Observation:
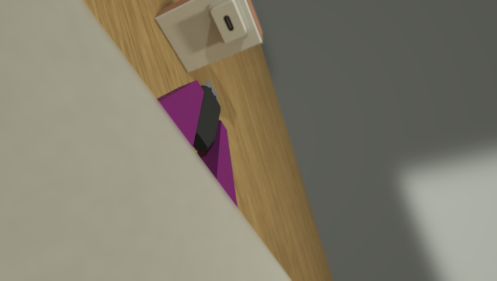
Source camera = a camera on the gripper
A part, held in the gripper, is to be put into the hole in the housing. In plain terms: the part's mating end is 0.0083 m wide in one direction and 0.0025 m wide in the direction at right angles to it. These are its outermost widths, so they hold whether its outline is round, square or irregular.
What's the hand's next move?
It's lined up and straight, so slide it straight in.
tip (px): [211, 89]
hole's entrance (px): [228, 23]
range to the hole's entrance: 17.4 cm
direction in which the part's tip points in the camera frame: [0.02, -0.65, 0.76]
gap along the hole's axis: 82 mm
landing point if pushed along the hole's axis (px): [228, 23]
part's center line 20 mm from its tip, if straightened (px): [202, 121]
